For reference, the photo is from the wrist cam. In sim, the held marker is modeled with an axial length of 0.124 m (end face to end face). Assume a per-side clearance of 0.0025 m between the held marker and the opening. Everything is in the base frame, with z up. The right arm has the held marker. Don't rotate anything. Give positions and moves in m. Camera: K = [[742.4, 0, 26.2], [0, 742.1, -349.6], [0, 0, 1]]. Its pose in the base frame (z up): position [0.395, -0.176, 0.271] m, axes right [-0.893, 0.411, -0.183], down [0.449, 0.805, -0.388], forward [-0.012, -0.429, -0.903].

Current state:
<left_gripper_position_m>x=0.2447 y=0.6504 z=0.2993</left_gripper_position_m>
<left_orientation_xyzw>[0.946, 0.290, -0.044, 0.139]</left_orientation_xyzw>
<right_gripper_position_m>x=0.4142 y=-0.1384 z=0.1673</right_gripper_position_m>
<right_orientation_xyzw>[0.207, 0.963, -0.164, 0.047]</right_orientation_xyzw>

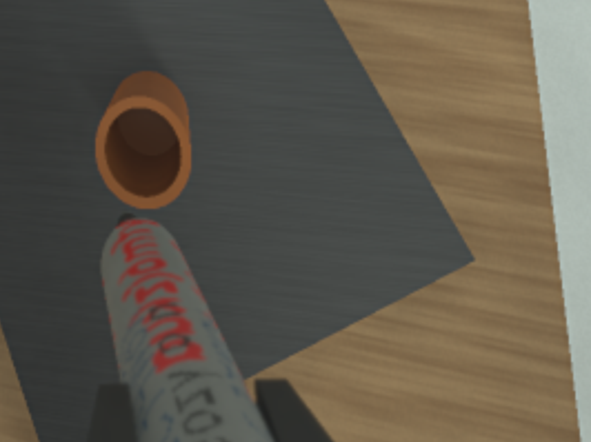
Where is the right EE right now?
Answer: x=0.4142 y=-0.1384 z=0.1673
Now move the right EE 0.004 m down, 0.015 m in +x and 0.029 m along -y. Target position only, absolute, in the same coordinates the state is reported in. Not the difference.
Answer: x=0.4292 y=-0.1674 z=0.1633
